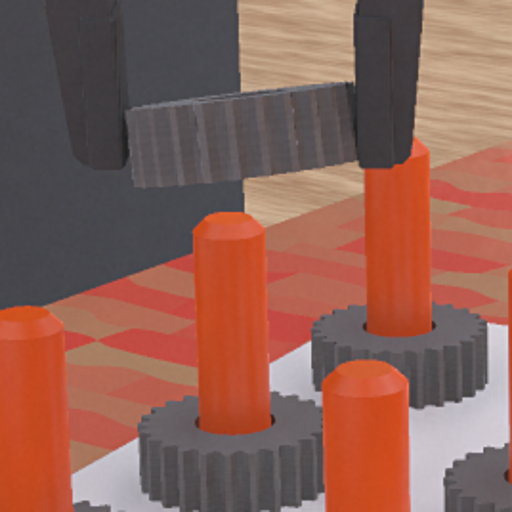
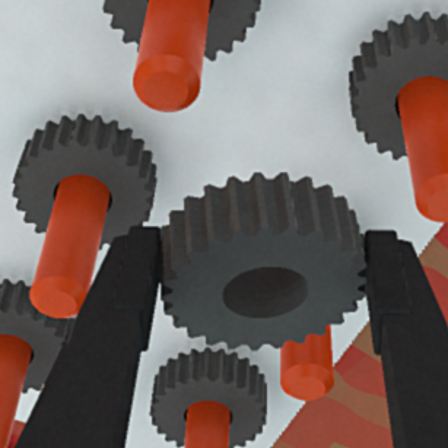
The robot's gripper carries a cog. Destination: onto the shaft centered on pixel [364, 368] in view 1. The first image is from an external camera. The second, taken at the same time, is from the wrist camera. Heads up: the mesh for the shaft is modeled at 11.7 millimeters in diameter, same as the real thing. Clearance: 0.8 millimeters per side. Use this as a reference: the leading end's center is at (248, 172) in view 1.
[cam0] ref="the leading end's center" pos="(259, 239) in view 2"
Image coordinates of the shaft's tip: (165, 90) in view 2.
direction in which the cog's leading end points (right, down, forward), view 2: [-0.10, -0.74, 0.66]
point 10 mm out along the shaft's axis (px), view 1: (363, 298)
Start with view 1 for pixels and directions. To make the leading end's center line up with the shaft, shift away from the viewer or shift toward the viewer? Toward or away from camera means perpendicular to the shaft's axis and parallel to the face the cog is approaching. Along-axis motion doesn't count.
toward
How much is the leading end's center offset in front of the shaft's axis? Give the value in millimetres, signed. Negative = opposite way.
-13.8
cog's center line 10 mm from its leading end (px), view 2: (265, 290)
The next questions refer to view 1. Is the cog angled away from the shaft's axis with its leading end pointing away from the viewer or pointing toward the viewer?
toward
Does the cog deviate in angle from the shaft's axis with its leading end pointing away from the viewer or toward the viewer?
toward
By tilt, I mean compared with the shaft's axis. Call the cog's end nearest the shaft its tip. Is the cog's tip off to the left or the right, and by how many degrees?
The right, 5°
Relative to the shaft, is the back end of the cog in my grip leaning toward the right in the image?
No
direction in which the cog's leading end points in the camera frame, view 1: [0.12, 0.99, 0.08]
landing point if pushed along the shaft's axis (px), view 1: (253, 340)
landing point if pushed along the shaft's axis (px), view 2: (260, 150)
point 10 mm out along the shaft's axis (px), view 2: (160, 123)
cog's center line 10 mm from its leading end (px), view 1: (239, 99)
